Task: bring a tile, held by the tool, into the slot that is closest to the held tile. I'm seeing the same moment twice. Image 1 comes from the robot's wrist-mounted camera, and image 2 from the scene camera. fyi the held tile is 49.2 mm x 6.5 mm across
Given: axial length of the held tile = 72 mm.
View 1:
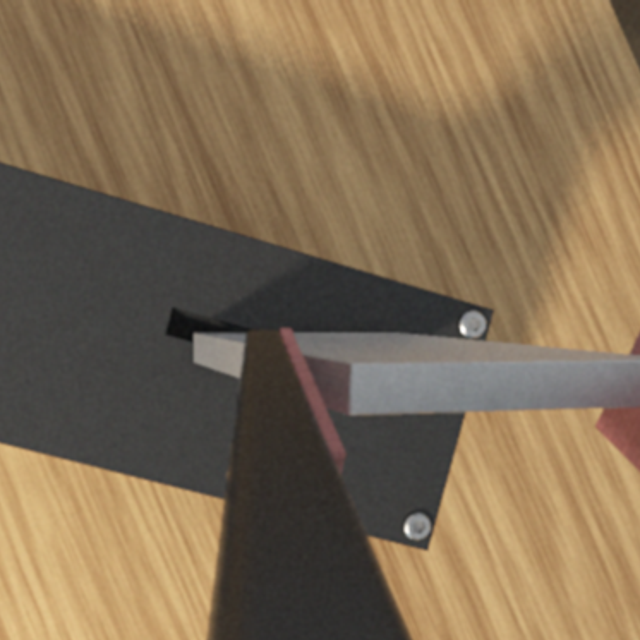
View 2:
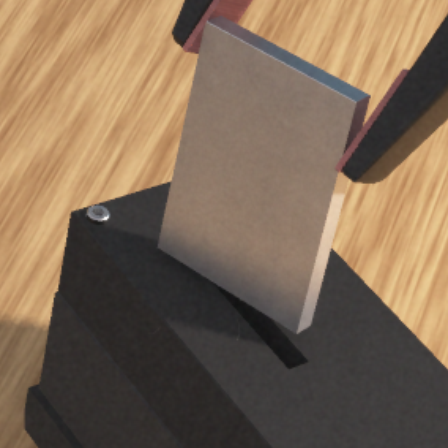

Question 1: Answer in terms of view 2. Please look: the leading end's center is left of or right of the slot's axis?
Left

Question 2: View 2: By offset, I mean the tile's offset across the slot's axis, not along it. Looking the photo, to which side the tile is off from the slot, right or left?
Left

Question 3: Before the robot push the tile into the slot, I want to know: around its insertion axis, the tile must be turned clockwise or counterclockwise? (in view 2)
Clockwise

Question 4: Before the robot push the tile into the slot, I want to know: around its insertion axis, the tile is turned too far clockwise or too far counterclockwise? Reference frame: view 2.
Too far counterclockwise

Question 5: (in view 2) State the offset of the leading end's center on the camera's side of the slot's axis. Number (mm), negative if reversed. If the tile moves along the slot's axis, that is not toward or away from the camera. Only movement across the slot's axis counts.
-3

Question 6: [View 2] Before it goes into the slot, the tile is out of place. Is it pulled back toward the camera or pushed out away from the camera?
Pushed out

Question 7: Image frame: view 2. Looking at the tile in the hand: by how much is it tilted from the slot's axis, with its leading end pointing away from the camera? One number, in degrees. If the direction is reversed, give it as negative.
-8

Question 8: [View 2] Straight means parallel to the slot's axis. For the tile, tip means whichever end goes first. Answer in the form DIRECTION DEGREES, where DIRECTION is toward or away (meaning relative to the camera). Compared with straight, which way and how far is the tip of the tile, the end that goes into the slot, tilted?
toward 8
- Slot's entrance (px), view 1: [267, 348]
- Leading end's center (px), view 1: [295, 346]
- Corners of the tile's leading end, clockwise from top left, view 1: [194, 333], [392, 332], [390, 359], [193, 362]
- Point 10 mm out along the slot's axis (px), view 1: [281, 346]
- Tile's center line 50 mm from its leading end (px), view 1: [424, 369]
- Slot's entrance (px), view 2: [246, 305]
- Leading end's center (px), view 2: [232, 286]
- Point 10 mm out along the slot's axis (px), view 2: [252, 279]
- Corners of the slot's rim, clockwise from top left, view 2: [186, 252], [206, 246], [309, 361], [288, 369]
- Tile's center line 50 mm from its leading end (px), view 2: [269, 130]
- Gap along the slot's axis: 3 mm
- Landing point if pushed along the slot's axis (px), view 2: [230, 295]
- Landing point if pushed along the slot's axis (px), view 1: [290, 347]

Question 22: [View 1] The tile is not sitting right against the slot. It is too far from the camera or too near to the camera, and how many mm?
Too far from the camera, by 6 mm.

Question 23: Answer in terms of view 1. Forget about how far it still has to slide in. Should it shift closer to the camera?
Yes
